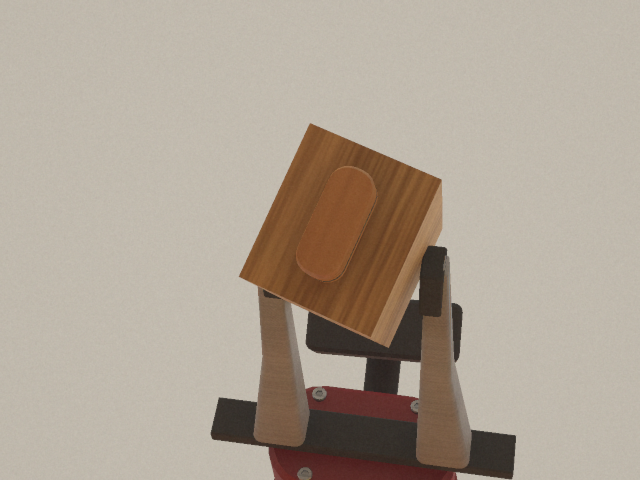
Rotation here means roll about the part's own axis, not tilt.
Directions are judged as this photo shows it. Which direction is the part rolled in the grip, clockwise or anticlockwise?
clockwise
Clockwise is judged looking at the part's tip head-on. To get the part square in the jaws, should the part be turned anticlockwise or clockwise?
anticlockwise
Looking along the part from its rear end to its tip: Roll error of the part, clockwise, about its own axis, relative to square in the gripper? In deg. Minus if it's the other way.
-18
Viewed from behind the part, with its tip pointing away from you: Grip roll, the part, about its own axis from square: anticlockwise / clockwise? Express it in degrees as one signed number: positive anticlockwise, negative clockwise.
+18
